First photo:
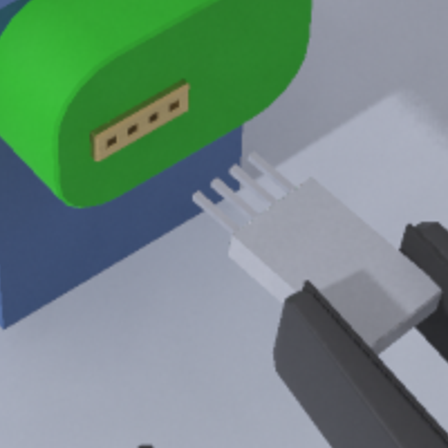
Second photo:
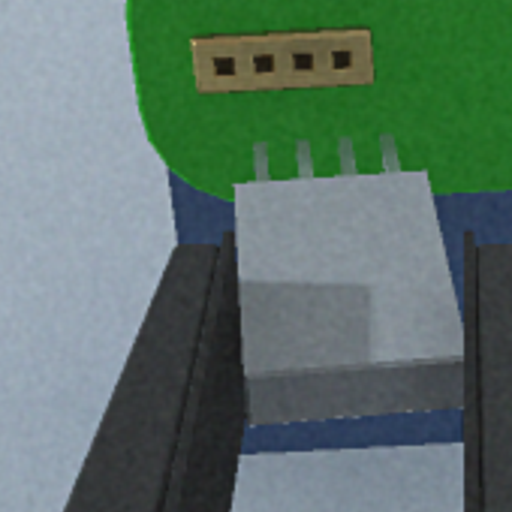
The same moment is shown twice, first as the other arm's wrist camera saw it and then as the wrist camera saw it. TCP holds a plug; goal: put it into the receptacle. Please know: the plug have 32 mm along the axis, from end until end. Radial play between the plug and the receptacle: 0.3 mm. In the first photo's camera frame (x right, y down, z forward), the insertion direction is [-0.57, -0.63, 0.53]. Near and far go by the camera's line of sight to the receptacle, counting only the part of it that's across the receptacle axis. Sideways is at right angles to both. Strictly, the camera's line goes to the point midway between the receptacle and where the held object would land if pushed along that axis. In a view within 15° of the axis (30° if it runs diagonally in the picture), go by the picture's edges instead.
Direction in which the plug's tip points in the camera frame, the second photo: [-0.14, -0.48, 0.87]
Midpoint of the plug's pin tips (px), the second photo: (323, 143)
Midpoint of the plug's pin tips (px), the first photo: (223, 175)
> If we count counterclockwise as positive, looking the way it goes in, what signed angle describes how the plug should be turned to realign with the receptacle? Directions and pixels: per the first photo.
3.1°
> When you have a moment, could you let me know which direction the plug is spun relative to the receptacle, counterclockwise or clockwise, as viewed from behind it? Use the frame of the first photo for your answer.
Clockwise
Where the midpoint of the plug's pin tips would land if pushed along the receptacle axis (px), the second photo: (330, 84)
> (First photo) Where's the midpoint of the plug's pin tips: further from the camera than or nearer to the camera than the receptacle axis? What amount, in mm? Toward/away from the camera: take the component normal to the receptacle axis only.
3.9 mm further
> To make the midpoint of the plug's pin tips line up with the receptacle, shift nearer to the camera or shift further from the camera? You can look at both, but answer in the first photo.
Nearer
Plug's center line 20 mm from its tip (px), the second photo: (343, 284)
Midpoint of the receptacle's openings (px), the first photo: (144, 124)
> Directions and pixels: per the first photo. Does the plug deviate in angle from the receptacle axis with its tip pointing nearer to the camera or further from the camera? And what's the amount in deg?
8.0° nearer
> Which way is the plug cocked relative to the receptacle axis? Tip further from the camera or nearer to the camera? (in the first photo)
Nearer
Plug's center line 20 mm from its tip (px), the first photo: (331, 269)
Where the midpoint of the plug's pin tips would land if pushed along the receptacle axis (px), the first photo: (168, 120)
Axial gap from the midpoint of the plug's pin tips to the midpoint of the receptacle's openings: 12.1 mm
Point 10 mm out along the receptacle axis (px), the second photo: (273, 112)
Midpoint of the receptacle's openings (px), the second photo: (282, 64)
